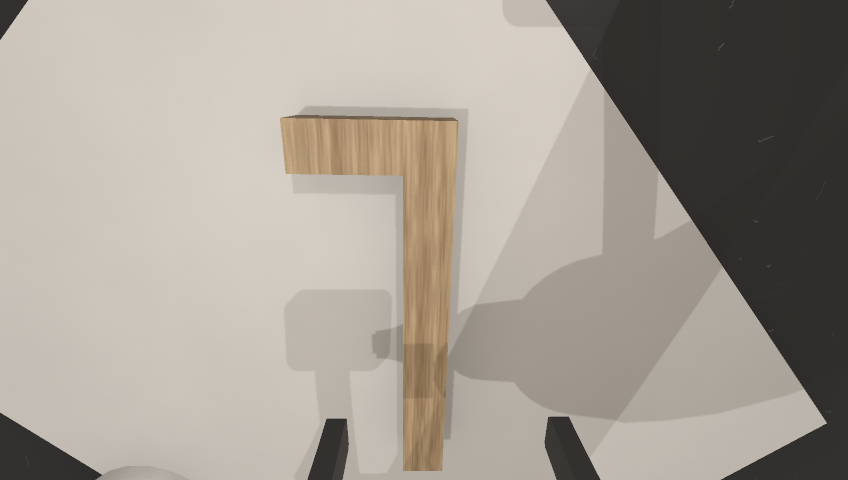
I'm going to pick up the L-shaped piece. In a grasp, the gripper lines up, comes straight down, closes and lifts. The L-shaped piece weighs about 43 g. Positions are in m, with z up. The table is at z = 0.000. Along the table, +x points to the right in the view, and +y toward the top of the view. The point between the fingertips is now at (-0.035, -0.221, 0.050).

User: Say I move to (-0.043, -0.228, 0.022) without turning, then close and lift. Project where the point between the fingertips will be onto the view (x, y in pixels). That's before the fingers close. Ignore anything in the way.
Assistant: (423, 390)

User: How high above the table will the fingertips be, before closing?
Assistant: 0.022 m

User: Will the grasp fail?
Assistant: Yes.

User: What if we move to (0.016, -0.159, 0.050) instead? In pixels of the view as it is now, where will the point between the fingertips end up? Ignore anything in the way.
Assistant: (625, 266)
